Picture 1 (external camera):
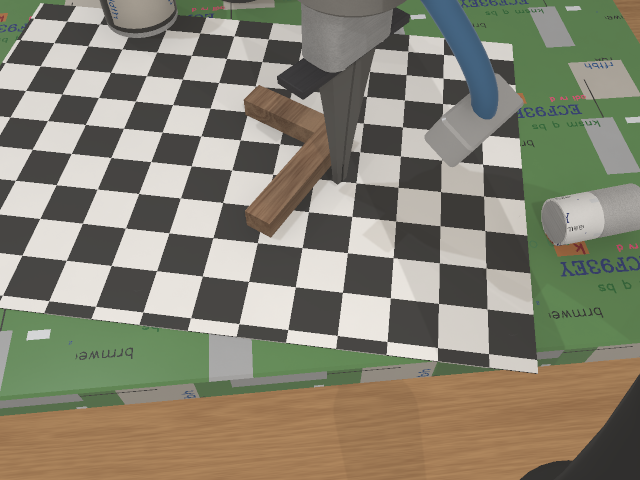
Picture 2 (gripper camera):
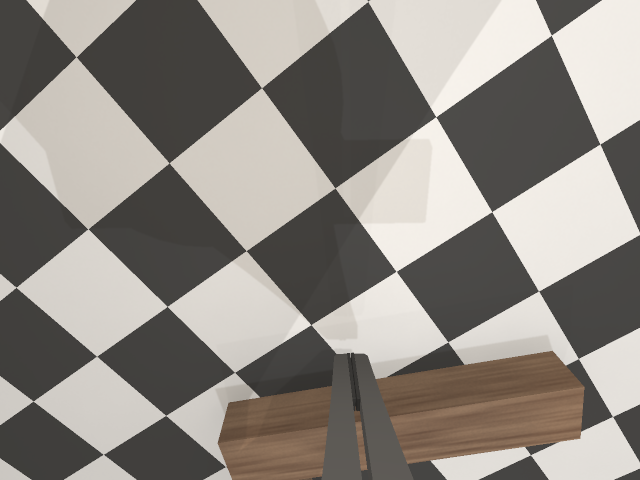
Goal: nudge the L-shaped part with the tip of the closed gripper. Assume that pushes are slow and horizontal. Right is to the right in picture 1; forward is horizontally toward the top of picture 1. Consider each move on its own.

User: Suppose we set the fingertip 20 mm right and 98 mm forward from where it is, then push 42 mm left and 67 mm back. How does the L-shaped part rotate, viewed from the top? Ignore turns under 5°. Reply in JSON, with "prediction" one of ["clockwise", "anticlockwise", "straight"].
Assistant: {"prediction": "clockwise"}

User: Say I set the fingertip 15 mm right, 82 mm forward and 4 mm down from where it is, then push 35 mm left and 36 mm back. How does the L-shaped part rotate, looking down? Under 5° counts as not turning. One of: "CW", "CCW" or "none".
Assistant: none

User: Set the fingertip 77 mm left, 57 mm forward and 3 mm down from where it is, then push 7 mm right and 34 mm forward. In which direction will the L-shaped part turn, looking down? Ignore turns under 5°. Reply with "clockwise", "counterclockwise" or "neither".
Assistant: clockwise

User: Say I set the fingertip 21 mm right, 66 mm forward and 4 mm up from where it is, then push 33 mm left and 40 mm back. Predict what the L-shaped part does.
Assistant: It slides, and turns clockwise by about 20° (seen from above).

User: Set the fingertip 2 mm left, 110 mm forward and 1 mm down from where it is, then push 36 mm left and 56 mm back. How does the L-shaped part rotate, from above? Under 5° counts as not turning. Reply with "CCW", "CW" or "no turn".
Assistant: CCW

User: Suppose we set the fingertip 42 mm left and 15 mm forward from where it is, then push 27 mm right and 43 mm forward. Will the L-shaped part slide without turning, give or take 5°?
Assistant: Yes

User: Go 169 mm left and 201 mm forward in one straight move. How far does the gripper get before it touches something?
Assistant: About 15 mm

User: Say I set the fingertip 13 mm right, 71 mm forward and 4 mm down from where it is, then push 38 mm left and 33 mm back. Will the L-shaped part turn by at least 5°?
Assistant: No.
